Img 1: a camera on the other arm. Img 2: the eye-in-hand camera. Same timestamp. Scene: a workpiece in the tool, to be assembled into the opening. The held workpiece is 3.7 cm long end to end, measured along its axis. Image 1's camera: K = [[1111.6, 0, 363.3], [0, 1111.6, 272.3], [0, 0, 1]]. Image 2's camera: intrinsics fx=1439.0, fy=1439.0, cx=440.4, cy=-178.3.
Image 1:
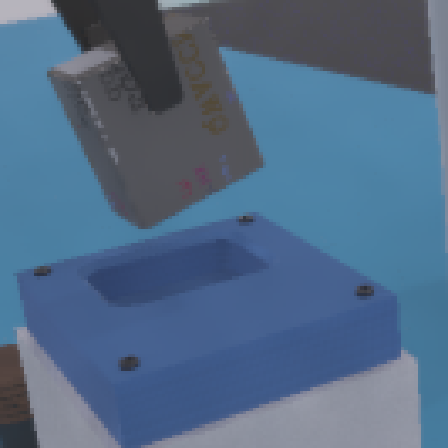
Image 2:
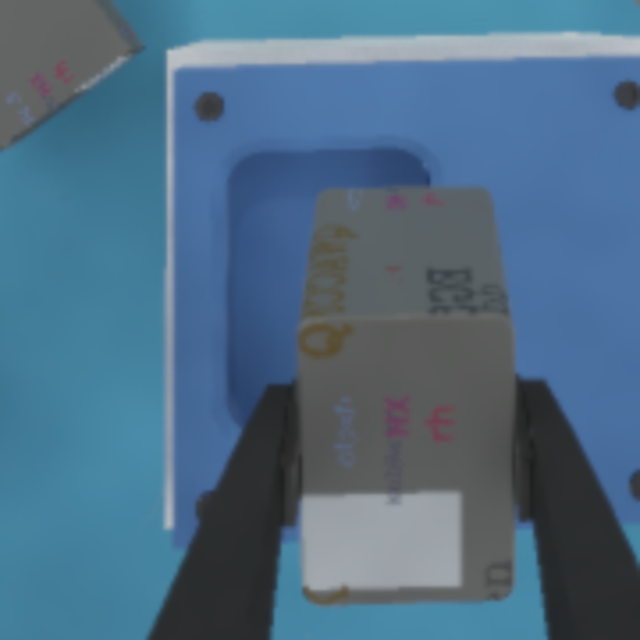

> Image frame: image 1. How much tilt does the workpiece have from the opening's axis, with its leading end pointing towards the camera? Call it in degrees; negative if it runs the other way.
-2
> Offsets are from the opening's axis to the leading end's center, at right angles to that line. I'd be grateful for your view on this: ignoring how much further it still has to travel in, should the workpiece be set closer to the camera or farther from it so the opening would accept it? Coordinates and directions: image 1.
farther
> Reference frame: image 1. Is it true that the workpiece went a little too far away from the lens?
No
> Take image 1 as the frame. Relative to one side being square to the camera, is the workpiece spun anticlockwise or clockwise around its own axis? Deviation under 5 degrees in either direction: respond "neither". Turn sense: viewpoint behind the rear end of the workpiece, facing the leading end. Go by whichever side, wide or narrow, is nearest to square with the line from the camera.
Anticlockwise
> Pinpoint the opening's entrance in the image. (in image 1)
(177, 265)
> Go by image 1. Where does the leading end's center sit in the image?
(188, 188)
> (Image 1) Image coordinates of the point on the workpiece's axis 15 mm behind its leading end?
(163, 131)
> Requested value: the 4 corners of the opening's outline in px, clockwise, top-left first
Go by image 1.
(79, 267), (226, 229), (277, 262), (120, 306)
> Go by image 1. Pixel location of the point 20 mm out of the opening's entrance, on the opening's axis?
(166, 189)
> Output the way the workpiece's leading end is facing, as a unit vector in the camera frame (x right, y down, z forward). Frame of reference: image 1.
[0.32, 0.84, 0.44]
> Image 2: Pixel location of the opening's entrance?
(329, 292)
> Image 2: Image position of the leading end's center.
(405, 306)
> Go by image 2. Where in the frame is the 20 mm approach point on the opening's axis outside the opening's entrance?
(331, 321)
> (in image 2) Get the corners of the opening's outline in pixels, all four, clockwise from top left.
(224, 154), (431, 147), (437, 432), (224, 442)
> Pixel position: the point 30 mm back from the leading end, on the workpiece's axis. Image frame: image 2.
(406, 429)
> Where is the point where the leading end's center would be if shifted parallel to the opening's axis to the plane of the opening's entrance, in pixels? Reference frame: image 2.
(396, 276)
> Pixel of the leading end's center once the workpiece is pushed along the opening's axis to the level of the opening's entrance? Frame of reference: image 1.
(200, 274)
